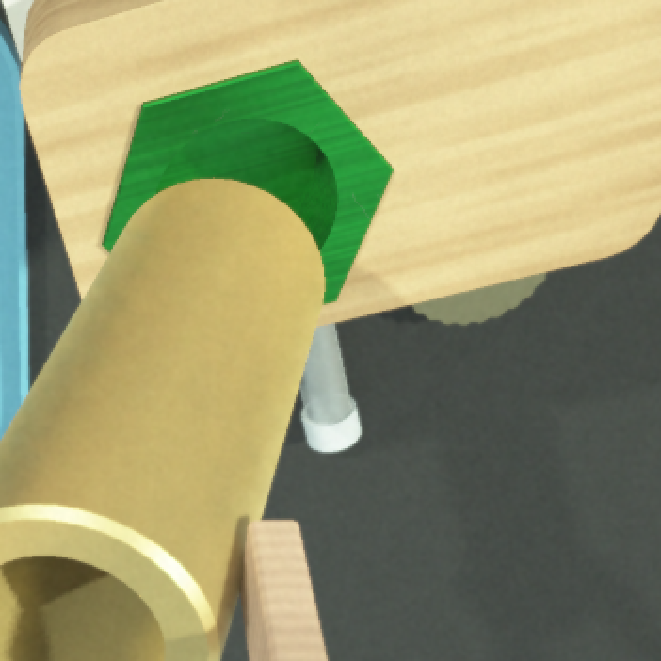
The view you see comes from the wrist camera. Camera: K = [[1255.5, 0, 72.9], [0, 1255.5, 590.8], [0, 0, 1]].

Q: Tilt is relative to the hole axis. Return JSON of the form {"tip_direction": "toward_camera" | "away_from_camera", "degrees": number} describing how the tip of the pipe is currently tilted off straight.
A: {"tip_direction": "away_from_camera", "degrees": 4.6}
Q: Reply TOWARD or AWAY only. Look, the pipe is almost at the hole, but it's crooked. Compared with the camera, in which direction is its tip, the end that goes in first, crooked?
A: AWAY
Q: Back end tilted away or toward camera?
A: toward
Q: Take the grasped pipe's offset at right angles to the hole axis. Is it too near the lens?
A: Yes
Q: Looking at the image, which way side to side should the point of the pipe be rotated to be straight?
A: Left
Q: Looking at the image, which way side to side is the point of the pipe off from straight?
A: Right
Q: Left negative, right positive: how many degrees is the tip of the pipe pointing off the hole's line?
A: 15.5°
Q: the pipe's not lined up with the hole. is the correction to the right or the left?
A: to the right
